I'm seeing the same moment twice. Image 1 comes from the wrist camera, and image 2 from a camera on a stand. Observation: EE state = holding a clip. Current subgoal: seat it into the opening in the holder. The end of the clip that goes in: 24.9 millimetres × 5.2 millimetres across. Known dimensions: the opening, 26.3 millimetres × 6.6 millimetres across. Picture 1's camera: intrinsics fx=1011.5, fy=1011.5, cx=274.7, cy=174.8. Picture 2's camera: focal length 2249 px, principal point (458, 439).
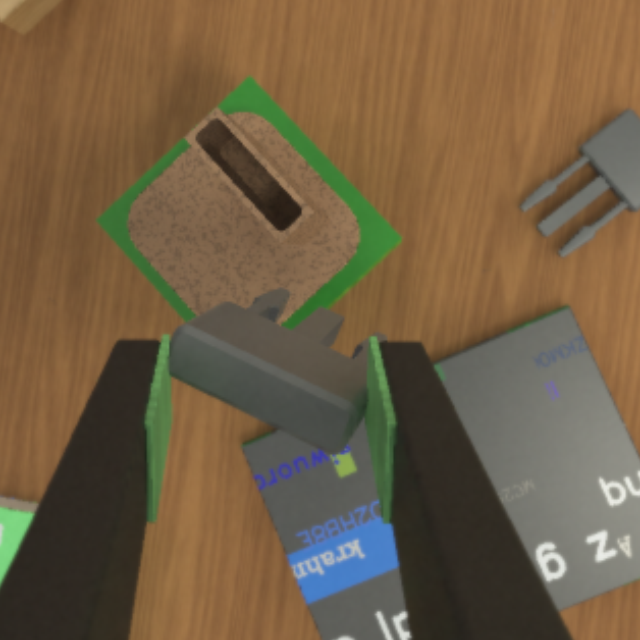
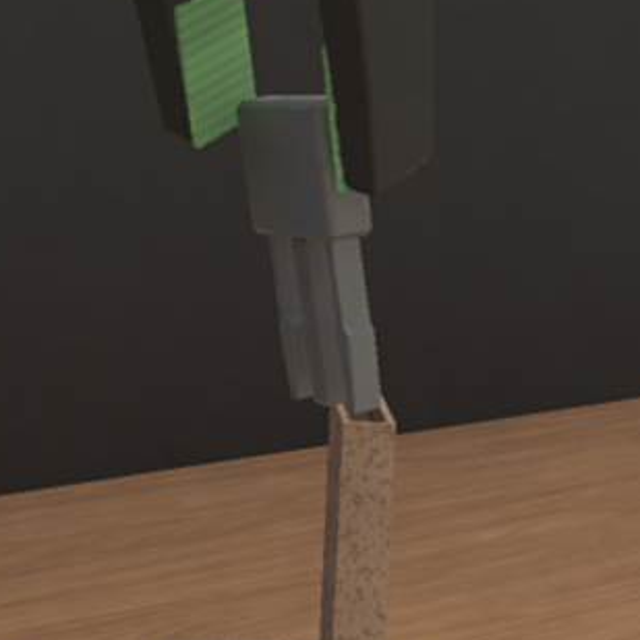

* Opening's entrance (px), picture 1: (248, 174)
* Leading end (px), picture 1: (328, 323)
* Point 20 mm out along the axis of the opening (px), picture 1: (232, 165)
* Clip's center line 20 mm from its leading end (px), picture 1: (304, 345)
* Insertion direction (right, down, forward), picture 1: [0.12, 0.08, 0.99]
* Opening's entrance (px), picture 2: (362, 407)
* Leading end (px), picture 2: (335, 402)
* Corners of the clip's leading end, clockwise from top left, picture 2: (290, 397), (317, 391), (382, 406), (354, 413)
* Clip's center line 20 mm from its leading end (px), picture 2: (318, 282)
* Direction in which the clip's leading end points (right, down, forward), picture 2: [0.13, 0.97, 0.22]
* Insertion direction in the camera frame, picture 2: [-0.06, 0.98, 0.20]
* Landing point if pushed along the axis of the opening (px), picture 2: (333, 443)
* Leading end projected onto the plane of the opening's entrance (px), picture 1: (330, 321)
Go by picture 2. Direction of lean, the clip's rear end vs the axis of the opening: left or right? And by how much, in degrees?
Left, 10°
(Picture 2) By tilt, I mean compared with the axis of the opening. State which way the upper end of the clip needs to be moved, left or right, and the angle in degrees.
Right, 10 degrees
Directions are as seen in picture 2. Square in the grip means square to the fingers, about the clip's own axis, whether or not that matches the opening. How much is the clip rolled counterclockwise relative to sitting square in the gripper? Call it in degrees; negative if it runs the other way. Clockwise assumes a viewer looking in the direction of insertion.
-22
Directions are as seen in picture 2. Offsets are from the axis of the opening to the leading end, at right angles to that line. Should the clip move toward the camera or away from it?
away
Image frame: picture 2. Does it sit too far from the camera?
No.
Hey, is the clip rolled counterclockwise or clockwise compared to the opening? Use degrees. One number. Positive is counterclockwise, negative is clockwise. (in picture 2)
24
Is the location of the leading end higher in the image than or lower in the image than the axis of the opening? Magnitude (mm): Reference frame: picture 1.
Lower, 28.8 mm
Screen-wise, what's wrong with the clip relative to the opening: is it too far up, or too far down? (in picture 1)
It's too far down on the screen.
